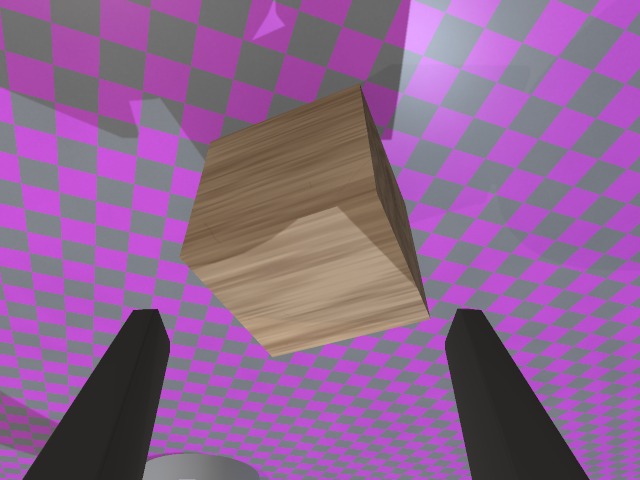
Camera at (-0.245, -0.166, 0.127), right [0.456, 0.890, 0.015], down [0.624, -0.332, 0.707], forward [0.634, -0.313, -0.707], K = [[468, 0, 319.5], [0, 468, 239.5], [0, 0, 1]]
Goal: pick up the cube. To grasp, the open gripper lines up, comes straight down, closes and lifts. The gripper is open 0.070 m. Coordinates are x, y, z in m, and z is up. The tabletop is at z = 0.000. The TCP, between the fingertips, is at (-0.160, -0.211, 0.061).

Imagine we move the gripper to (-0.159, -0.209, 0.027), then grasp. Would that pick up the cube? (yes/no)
yes

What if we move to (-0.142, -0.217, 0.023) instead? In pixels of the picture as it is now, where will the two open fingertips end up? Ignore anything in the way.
(213, 262) and (425, 262)

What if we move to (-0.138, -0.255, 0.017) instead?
(135, 290) and (325, 290)

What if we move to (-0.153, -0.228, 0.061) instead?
(132, 356) and (397, 355)

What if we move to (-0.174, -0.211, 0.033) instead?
(152, 212) and (414, 213)

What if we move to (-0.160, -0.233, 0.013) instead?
(143, 222) and (354, 223)

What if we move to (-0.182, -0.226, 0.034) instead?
(86, 215) and (351, 216)

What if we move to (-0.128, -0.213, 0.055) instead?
(237, 367) and (471, 367)
